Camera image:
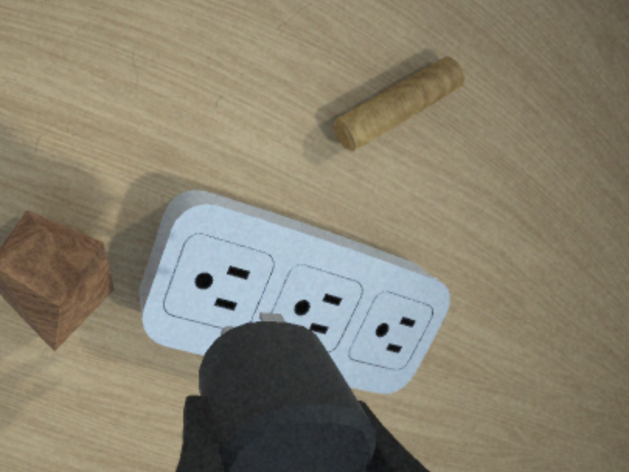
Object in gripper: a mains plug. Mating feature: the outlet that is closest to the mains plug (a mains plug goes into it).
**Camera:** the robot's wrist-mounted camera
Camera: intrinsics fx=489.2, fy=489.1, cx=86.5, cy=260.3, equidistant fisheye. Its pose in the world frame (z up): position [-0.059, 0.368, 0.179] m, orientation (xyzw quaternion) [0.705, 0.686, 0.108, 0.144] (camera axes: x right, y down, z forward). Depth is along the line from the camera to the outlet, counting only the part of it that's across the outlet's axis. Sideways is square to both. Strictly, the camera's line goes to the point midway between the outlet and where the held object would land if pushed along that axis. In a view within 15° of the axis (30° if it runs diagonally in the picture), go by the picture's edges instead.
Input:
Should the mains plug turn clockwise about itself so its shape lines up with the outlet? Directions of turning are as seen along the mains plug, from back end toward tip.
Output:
Yes
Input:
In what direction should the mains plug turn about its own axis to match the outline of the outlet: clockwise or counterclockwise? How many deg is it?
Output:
Clockwise, 12 deg
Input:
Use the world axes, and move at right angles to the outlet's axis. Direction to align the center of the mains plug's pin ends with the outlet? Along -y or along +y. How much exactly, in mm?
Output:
-y, 0.8 mm
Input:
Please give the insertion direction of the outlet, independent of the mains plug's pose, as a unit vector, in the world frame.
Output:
[0.00, 0.00, -1.00]
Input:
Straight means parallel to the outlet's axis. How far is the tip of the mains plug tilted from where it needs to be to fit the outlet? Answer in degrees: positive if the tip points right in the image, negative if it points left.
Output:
+2°
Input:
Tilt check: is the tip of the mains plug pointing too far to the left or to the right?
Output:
right
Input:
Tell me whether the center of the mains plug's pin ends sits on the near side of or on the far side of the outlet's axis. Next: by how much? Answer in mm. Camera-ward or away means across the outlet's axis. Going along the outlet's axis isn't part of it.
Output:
Near side, 0.7 mm
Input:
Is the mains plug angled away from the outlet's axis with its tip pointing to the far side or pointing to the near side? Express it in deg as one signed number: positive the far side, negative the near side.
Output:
+2
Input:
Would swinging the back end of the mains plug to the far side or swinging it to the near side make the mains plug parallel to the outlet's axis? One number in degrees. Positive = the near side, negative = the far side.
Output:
-2
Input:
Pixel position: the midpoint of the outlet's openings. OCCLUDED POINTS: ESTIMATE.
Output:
(219, 285)
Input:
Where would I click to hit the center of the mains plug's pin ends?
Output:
(248, 333)
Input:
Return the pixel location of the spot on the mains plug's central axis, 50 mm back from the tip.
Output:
(293, 451)
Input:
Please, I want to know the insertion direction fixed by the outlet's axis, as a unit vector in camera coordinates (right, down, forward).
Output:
[0.05, -0.35, 0.94]
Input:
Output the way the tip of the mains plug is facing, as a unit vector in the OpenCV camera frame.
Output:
[0.10, -0.34, 0.93]
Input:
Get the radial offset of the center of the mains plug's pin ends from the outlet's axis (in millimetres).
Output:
1.5 mm
